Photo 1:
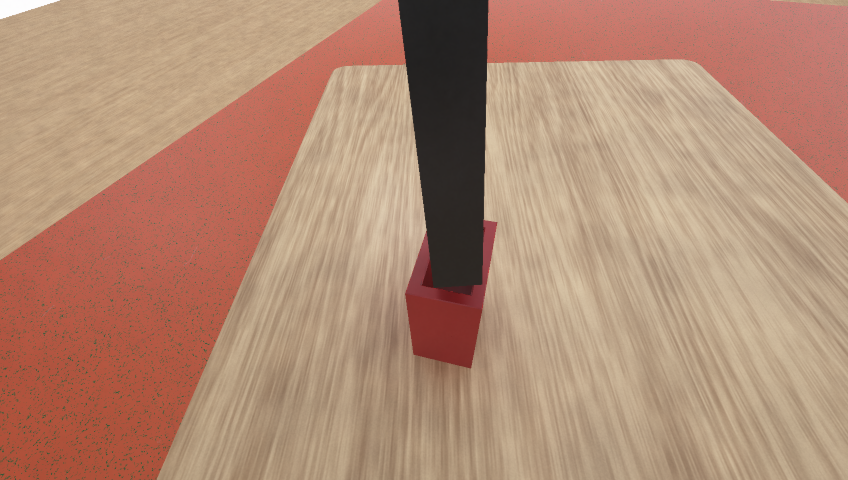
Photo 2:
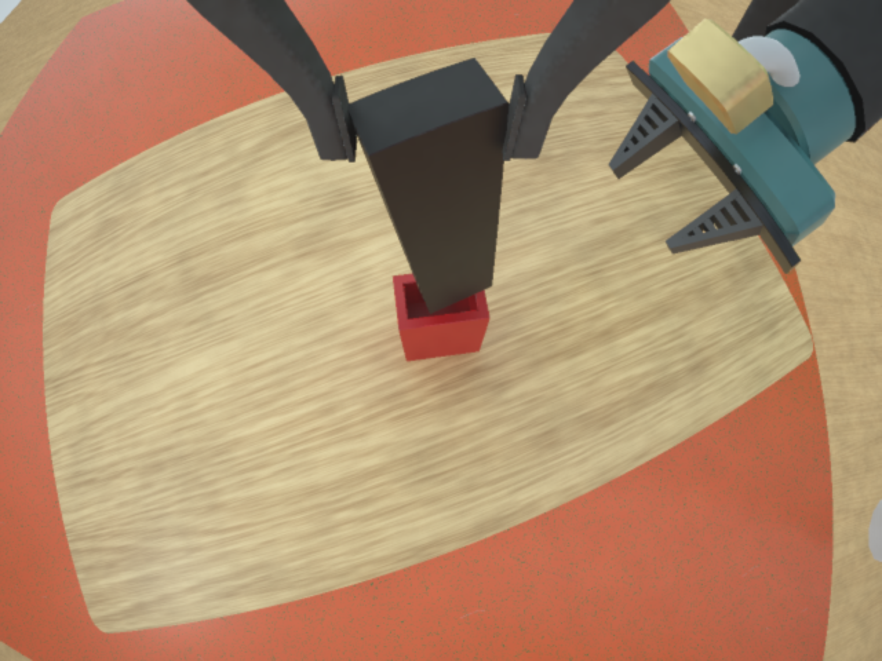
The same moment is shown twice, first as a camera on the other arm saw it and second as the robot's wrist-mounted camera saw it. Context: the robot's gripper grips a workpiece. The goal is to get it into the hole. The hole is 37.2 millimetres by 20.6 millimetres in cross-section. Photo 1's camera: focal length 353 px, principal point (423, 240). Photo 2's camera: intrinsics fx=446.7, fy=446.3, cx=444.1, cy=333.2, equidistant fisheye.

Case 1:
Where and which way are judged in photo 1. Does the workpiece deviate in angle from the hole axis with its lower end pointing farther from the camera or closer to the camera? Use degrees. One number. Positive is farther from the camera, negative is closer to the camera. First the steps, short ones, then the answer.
If it were straight, the workpiece would be seen about 38° from end-on
It's seen about 45° from end-on
Its back end leans 45 - 38 = 7° farther from the camera, so its lower end points closer to the camera
Final answer: -7
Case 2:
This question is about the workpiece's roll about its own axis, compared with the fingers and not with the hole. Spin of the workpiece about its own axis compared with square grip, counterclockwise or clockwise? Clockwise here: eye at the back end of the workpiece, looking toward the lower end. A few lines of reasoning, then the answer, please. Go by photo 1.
Across its lower end, its midline runs from (432, 255) to (476, 252)
Square in the fingers, that would run from (434, 249) to (476, 258)
So it's rolled about 23° counterclockwise
Final answer: counterclockwise
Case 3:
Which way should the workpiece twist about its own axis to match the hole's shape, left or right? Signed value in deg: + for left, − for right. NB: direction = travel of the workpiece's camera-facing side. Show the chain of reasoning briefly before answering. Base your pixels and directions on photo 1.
Across its lower end, its midline runs from (432, 255) to (476, 252)
Matched to the hole, that would run from (433, 251) to (476, 256)
So it's rolled about 15° right
Final answer: 15
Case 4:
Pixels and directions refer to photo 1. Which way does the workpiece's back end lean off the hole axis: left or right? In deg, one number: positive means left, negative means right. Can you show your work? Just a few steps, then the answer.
Lower end at (454, 253)
50 mm back along its center line: (448, 141)
If it were straight, that would be at (460, 151)
The difference has a component of 12.7 px left
At about 3.25 px/mm, that's 12.7 / 3.25 = 3.9 mm
Its back end leans asin(3.9 / 50) = 4° that way, so its lower end points right
Final answer: 4
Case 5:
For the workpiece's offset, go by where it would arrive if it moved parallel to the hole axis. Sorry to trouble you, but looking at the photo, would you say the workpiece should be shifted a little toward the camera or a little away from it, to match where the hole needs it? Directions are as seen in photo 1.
away
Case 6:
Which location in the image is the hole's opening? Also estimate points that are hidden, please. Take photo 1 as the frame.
(454, 254)
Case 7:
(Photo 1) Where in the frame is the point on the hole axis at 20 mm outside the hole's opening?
(456, 224)
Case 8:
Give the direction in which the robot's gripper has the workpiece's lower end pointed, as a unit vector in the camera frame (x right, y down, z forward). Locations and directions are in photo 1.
[0.10, 0.73, 0.68]
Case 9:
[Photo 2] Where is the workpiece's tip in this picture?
(454, 284)
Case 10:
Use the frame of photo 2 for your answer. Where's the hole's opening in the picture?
(440, 296)
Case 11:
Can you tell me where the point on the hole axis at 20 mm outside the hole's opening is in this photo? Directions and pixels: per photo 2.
(440, 280)
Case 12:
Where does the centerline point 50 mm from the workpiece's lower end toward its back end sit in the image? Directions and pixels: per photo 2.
(448, 246)
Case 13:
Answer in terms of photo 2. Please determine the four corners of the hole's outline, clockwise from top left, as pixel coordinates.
(403, 283), (471, 274), (477, 309), (408, 318)
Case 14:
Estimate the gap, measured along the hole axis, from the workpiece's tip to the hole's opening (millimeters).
9.9 mm
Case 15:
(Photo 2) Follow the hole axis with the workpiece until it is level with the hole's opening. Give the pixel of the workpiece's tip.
(453, 292)
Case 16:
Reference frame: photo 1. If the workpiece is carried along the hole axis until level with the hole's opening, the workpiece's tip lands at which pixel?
(453, 268)
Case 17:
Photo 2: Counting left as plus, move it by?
6.9 mm
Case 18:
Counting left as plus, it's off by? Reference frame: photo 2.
-6.9 mm
